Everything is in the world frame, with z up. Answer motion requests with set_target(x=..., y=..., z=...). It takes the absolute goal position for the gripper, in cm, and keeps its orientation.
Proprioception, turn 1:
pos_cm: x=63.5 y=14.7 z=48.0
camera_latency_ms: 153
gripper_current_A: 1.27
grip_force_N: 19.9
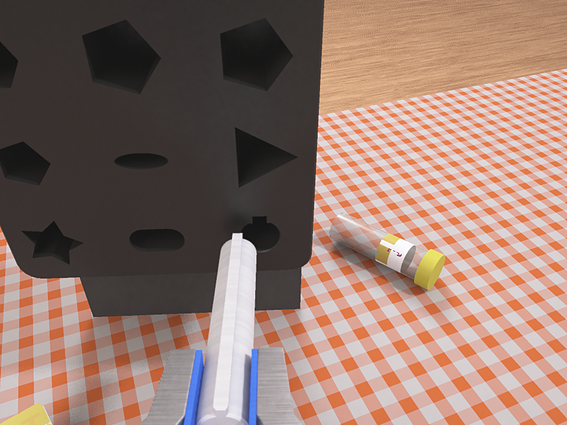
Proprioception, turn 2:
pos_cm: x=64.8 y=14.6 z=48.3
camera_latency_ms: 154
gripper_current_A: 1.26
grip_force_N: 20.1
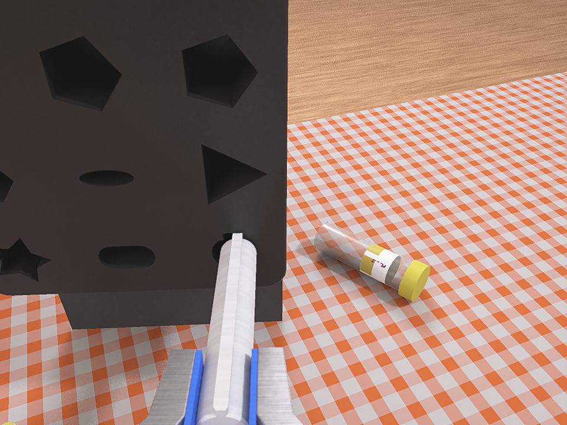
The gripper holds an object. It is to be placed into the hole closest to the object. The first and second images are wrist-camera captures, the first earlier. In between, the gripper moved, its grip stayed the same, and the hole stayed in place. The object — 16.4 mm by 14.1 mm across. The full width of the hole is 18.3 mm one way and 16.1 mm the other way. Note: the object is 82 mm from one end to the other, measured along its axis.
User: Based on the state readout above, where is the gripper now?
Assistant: x=64.8 y=14.6 z=48.3

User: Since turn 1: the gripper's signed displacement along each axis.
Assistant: x=1.3 y=-0.1 z=0.3

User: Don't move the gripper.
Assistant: set_target(x=64.8, y=14.6, z=48.3)

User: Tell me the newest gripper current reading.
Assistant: 1.26 A
